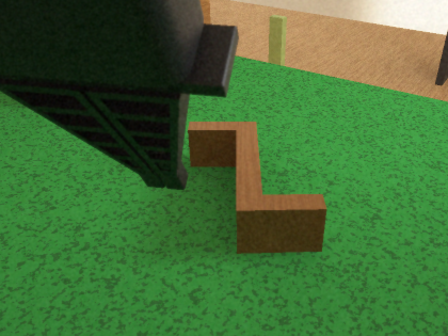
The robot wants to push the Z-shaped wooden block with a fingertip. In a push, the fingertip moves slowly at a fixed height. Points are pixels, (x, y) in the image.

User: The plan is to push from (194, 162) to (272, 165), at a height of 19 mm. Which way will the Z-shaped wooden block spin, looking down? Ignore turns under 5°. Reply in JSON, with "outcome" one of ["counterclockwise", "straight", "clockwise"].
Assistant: {"outcome": "clockwise"}
